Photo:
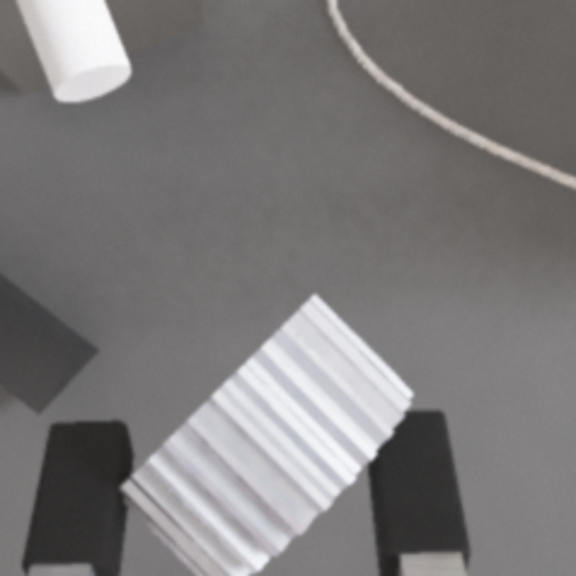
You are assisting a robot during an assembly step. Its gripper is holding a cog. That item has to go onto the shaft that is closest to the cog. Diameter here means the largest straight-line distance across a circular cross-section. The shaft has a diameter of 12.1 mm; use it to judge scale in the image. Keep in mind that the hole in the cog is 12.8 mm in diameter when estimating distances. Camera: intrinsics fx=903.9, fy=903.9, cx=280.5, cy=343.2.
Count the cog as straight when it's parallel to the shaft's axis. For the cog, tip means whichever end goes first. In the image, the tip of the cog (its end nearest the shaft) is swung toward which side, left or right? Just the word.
left

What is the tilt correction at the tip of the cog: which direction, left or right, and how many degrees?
Right, 23°

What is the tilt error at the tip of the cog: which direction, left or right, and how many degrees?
Left, 23°

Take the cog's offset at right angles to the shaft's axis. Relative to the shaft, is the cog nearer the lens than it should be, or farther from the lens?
Nearer

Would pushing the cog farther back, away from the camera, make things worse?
No

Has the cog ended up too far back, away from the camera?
No
